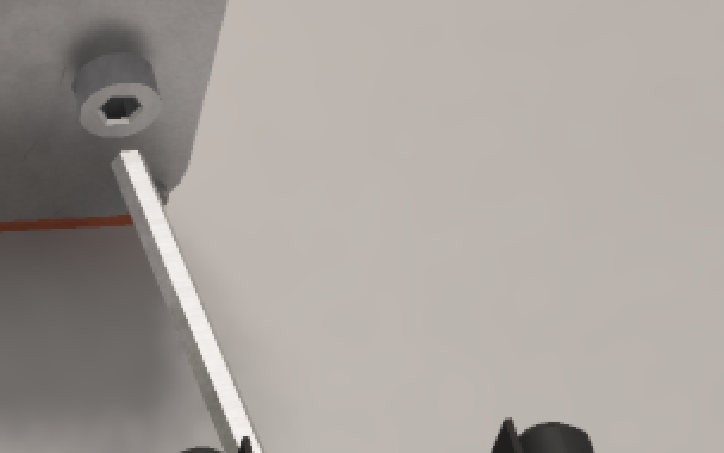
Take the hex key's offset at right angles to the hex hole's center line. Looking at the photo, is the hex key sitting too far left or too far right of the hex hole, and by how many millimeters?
Too far left, 1 mm
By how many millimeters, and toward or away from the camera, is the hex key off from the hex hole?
1 mm toward the camera.
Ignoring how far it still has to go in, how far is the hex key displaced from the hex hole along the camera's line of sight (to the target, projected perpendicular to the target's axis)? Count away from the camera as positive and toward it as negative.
-1 mm
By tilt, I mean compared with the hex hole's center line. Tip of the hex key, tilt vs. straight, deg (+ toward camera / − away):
-2.8°
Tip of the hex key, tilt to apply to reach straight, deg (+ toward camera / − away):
2.8°
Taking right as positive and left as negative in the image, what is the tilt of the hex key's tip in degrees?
-6.8°
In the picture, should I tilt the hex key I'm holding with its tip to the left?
No
